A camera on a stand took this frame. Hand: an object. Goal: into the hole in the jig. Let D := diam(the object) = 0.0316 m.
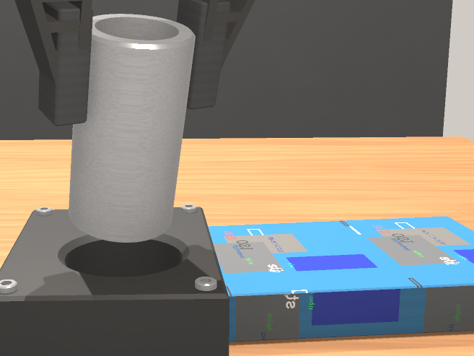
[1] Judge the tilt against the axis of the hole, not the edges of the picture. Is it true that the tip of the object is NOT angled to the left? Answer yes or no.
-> no
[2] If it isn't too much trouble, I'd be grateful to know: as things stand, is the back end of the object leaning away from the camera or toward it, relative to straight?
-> Toward
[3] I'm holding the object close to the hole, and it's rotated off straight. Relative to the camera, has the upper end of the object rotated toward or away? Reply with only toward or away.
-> toward
